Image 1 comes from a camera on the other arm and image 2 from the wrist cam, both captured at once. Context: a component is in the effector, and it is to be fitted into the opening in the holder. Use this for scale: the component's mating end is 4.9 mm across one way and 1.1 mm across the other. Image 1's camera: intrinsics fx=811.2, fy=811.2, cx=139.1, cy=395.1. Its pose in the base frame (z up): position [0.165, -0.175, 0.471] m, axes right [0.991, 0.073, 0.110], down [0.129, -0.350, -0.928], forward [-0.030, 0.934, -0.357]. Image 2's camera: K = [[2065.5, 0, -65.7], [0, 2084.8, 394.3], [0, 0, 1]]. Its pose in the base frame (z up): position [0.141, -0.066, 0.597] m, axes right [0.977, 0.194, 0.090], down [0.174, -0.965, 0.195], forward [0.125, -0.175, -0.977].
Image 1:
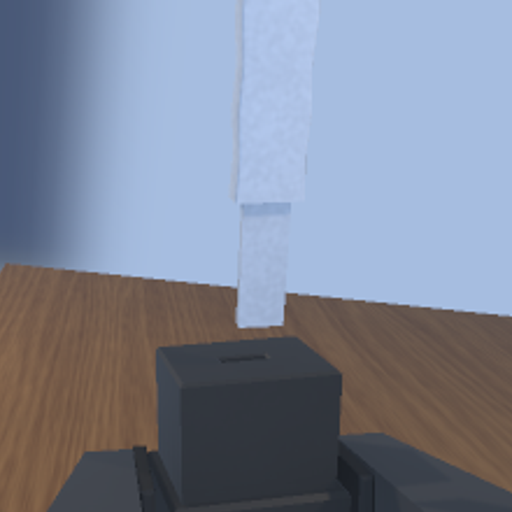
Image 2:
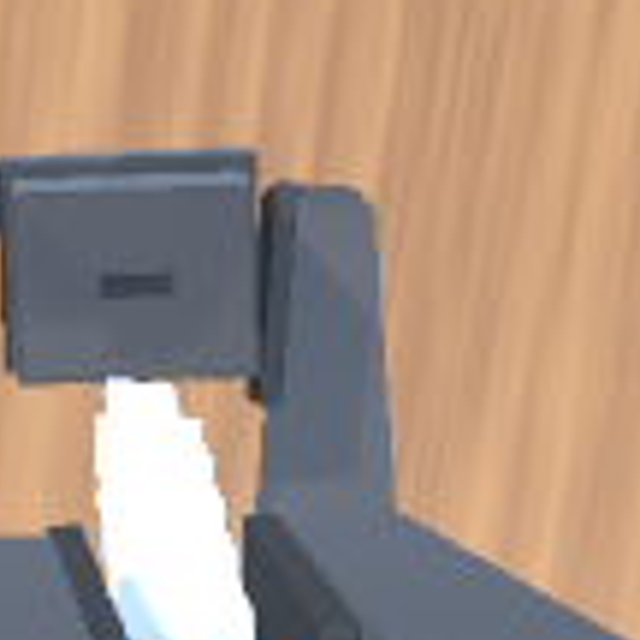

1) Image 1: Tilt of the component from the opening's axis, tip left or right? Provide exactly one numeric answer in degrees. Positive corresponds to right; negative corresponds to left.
-2

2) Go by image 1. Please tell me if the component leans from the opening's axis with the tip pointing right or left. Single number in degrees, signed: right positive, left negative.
-2

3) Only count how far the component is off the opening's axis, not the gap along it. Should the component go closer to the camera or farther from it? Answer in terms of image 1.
Farther

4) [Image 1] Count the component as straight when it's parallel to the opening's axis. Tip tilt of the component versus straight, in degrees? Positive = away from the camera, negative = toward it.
+6°

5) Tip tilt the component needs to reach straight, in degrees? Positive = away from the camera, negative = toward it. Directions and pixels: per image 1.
-6°
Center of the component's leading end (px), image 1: (259, 325)
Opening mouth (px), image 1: (243, 357)
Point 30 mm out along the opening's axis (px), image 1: (247, 87)
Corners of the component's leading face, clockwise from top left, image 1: (236, 324), (280, 322), (283, 325), (238, 327)
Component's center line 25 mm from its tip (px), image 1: (272, 78)
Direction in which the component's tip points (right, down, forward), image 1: [0.02, 0.89, 0.45]
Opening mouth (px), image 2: (136, 286)
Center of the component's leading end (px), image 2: (138, 388)
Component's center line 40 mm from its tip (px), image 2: (173, 585)
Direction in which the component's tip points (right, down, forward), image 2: [0.05, -0.28, 0.96]
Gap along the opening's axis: 5.9 mm
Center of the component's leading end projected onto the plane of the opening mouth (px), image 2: (134, 375)
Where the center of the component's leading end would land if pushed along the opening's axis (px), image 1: (258, 376)

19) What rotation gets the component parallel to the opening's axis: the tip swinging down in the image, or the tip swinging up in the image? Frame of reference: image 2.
Down

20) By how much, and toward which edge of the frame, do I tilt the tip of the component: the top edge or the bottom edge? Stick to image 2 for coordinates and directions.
6° toward the bottom edge
